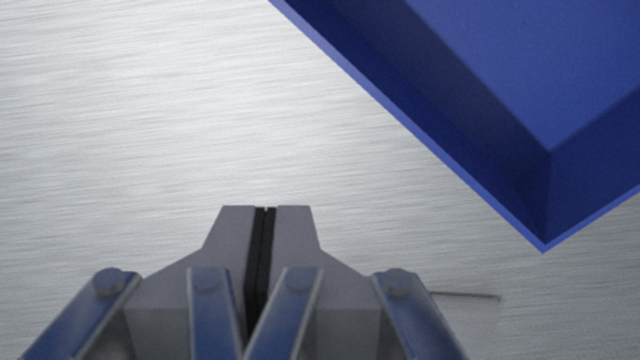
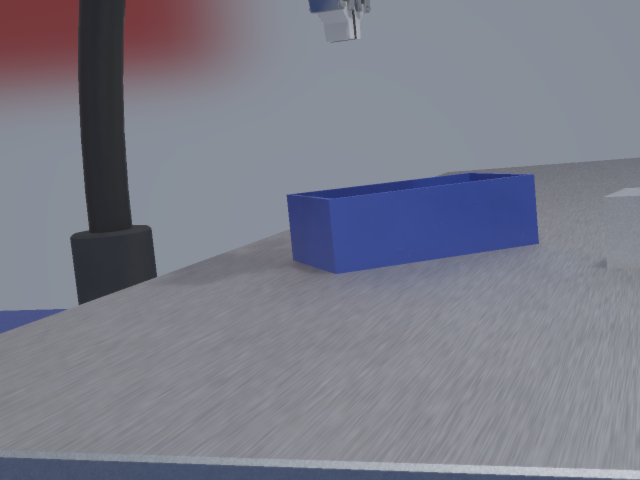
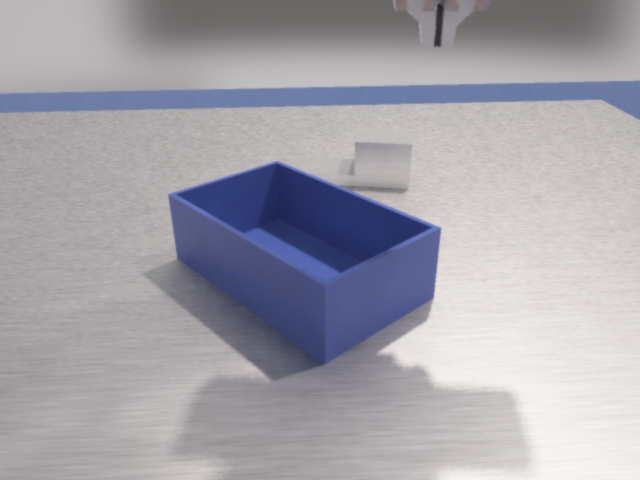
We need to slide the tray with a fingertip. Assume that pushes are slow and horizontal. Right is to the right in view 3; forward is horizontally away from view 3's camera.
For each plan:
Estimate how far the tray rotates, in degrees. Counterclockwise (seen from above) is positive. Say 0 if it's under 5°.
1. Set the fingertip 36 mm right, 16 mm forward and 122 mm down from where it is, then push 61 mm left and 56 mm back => -22
